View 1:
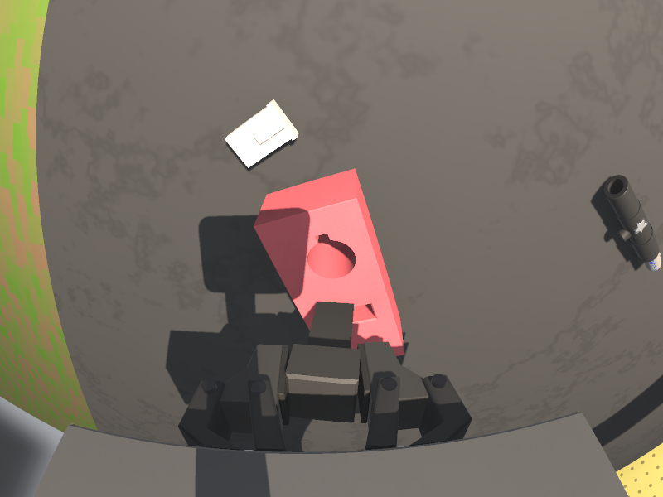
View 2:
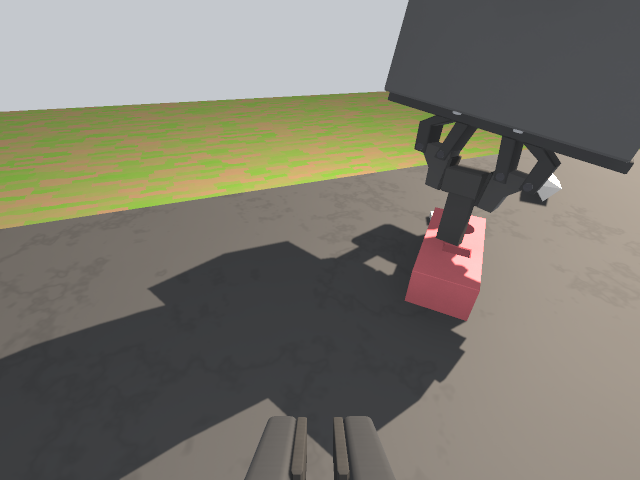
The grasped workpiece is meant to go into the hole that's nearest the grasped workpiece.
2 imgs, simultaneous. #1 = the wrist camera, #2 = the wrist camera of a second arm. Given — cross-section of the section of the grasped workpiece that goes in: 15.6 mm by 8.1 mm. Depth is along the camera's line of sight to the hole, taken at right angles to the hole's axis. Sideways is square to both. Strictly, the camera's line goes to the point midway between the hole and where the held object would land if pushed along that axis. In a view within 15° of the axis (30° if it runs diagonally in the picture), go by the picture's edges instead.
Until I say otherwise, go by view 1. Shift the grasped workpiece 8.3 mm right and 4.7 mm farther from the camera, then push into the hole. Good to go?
No. Swing the grasped workpiece's back end 3° right and 10° farther from the camera, pivoting on its tip. Roll it 19° counterclockwise, as seen from its back end. Then make that move, and guide it straight in.
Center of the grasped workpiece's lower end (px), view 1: [335, 310]
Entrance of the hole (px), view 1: [354, 315]
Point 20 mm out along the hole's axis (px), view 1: [354, 352]
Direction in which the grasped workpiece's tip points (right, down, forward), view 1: [0.10, -0.45, 0.89]
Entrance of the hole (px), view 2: [456, 250]
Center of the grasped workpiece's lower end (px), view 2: [448, 240]
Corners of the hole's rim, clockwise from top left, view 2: [444, 243], [470, 249], [469, 257], [442, 250]
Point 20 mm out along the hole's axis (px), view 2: [465, 224]
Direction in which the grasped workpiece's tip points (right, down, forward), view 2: [-0.11, 0.90, 0.43]
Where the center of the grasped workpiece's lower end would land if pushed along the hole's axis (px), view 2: [448, 242]
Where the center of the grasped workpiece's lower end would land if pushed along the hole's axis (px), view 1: [335, 308]
